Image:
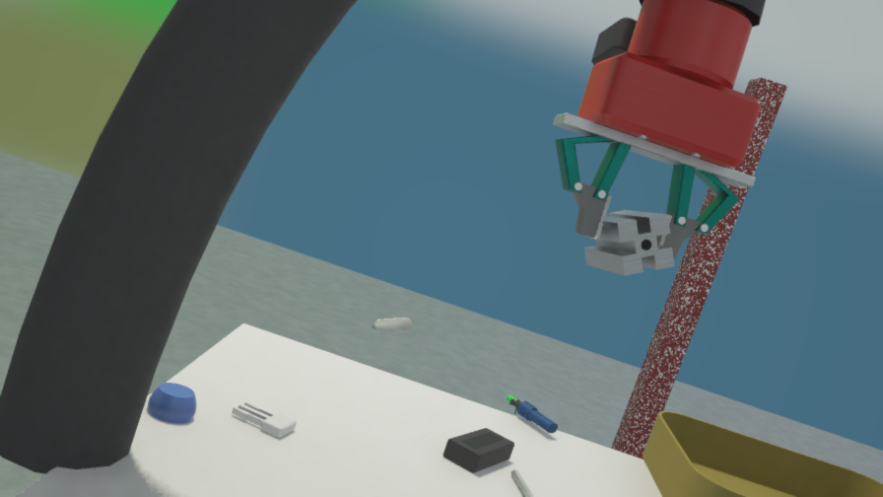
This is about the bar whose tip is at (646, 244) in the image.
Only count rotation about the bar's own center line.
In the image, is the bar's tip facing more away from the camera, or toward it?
toward
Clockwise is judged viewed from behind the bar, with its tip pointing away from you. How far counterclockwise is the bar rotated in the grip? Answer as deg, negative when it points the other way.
-27
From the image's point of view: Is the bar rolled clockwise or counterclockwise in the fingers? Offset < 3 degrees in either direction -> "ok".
counterclockwise
